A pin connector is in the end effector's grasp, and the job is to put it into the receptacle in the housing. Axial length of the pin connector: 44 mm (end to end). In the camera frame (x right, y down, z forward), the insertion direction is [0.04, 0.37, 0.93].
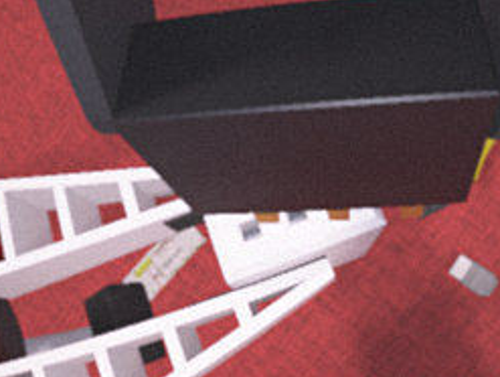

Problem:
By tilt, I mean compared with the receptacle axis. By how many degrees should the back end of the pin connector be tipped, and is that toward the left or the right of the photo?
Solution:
9°, toward the right.

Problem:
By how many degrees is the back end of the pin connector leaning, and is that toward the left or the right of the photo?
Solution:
9°, toward the left.

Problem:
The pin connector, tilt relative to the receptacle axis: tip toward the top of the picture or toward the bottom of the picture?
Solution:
down

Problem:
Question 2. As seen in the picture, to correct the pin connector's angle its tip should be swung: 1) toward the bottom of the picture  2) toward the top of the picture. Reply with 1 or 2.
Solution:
2

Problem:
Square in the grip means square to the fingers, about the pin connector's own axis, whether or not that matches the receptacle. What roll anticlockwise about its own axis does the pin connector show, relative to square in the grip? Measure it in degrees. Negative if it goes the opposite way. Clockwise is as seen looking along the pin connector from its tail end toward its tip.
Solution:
0

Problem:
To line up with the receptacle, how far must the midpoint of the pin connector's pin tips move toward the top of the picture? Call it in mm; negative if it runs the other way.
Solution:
10.0

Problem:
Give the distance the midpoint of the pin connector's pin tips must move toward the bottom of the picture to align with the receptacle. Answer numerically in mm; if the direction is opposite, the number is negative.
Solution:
-10.0

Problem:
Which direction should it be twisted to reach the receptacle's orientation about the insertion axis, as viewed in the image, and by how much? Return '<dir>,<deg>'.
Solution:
counterclockwise,21

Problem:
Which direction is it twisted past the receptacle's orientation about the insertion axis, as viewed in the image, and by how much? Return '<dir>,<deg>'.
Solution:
clockwise,21
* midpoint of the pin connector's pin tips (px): (339, 210)
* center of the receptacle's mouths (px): (296, 211)
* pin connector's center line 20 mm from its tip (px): (325, 160)
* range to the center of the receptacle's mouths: 13.1 cm
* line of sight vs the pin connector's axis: 21°
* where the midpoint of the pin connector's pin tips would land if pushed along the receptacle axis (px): (327, 251)
